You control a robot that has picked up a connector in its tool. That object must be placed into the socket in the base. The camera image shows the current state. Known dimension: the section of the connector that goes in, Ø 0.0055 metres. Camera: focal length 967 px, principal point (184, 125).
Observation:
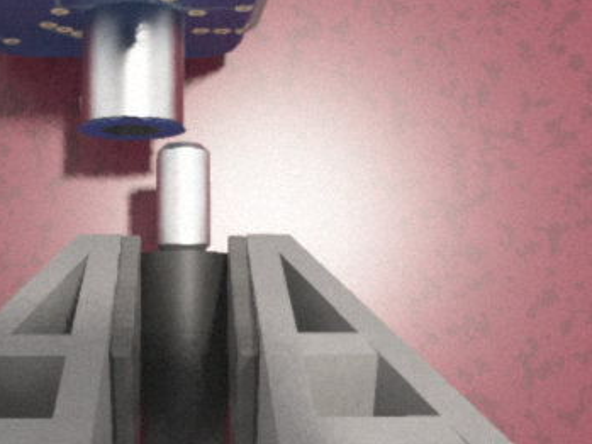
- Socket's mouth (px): (132, 130)
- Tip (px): (183, 145)
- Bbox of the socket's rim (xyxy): [102, 124, 161, 135]
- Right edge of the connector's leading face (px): (202, 145)
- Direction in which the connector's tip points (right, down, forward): [0.00, -0.98, 0.20]
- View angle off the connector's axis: 80 degrees
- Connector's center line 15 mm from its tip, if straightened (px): (184, 294)
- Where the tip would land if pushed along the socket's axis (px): (183, 129)
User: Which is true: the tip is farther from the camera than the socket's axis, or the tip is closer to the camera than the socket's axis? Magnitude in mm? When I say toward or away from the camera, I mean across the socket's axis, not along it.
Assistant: 0.2 mm closer
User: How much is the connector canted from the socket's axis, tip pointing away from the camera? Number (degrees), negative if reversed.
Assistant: 0
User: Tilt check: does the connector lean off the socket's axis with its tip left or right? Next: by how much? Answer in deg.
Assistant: 0 degrees
